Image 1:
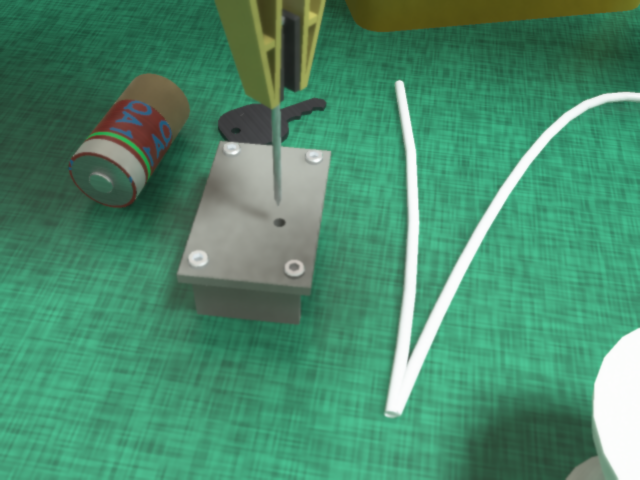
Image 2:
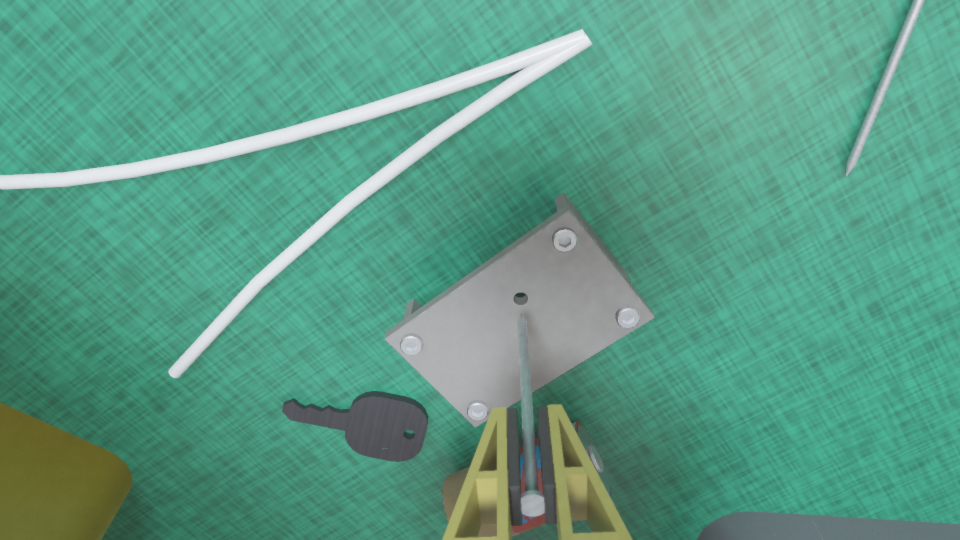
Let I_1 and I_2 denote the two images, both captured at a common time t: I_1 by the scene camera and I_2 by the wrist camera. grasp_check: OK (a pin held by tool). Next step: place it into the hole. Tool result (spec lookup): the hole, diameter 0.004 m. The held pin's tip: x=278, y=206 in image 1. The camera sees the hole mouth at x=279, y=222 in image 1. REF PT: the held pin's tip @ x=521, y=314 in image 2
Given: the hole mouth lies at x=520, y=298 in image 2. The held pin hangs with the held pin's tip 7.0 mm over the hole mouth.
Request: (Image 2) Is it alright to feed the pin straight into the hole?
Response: Yes. It's lined up and straight, so push it straight in.
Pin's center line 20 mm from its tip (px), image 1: x=276, y=157
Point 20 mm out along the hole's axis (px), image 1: x=278, y=176
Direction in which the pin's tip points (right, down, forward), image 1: [-0.03, 0.68, 0.73]
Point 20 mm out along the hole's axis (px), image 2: x=523, y=340
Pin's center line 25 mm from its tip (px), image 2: x=524, y=371
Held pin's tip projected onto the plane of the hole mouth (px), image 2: x=520, y=300
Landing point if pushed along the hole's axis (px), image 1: x=278, y=221
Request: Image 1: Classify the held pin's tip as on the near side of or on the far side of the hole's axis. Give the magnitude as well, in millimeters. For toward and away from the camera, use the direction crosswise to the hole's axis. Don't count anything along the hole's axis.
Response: 0.4 mm to the far side
